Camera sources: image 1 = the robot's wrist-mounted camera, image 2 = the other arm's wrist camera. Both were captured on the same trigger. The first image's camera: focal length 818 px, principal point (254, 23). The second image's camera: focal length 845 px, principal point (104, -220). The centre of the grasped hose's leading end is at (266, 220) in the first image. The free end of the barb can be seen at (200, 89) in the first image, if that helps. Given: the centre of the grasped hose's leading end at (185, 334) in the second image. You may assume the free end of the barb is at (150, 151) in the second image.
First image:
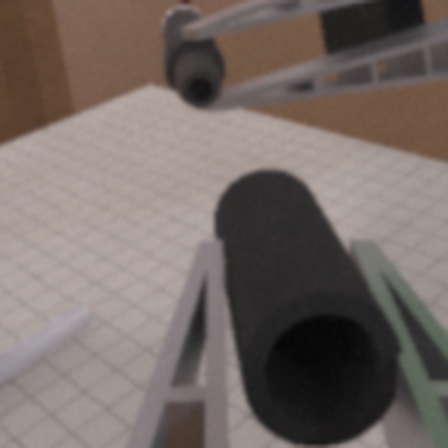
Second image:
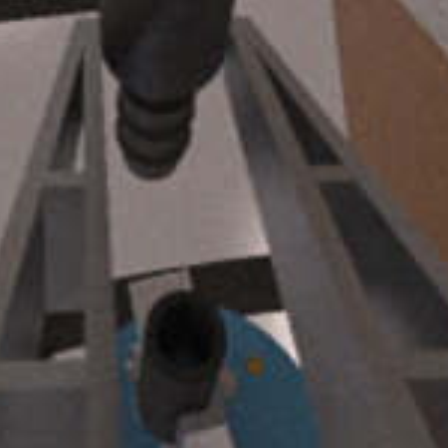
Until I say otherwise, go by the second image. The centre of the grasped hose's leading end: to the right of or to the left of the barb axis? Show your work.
Leading end at (185, 334), barb at (150, 151)
Gap along the axis ≈ 52.9 mm
Pushed straight on, it lands at (218, 186)
Its miss has a component of 72.2 px to the right
Scale that way ≈ 8.22 px/mm
Offset = 72.2 / 8.22 = 8.8 mm
Answer: Right
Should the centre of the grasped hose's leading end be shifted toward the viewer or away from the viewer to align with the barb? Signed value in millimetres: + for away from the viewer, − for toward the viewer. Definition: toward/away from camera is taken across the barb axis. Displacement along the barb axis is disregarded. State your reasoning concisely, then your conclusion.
Leading end at (185, 334), barb at (150, 151)
Gap along the axis ≈ 52.9 mm
Pushed straight on, it lands at (218, 186)
Its miss has a component of 18.3 px toward the viewer
Scale that way ≈ 7.98 px/mm
Offset = 18.3 / 7.98 = 2.3 mm
Answer: +2.3
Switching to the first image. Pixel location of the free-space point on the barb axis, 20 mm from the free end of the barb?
(206, 111)
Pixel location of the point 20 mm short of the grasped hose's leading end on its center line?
(291, 286)
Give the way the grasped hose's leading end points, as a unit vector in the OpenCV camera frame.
[-0.11, -0.10, 0.99]
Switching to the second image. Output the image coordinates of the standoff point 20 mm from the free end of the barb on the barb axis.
(144, 220)
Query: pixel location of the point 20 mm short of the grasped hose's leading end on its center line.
(177, 373)
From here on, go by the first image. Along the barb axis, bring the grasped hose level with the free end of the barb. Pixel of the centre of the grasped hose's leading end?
(230, 125)
